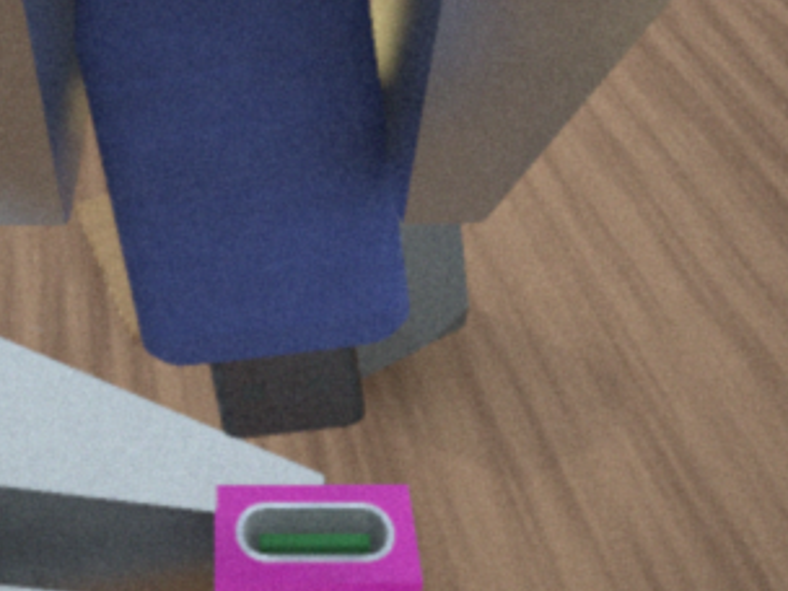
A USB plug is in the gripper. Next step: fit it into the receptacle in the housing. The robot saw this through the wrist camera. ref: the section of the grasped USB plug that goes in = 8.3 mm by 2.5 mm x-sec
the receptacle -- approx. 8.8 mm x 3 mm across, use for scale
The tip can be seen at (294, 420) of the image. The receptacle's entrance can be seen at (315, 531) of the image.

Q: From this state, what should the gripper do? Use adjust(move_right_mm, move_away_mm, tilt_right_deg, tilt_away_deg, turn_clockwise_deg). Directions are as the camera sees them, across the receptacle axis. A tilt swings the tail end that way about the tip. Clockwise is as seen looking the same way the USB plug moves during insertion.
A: adjust(1.5, -1.0, 10, -11, 0)

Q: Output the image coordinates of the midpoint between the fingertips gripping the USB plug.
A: (233, 149)

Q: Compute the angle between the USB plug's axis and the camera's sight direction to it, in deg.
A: 48.8°

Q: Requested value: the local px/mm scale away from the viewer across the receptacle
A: 15.7

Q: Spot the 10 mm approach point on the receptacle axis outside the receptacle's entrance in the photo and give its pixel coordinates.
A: (320, 425)

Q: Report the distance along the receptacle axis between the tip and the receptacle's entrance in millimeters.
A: 8.9 mm

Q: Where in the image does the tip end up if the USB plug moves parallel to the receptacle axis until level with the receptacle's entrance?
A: (290, 514)

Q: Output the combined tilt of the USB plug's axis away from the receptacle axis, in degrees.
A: 14.9°
